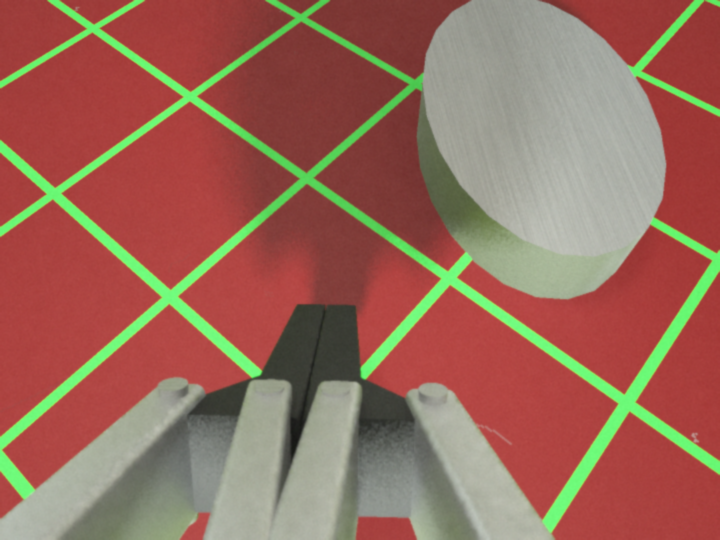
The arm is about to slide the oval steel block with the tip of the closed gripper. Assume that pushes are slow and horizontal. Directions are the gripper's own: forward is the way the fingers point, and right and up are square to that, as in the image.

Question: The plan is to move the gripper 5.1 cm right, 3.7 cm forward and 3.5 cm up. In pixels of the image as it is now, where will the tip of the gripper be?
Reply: [517, 175]

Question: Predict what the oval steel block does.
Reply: It slides, and turns counterclockwise by about 10° (seen from above).

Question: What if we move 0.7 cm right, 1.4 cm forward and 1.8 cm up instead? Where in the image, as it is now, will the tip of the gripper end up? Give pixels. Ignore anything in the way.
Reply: [358, 251]
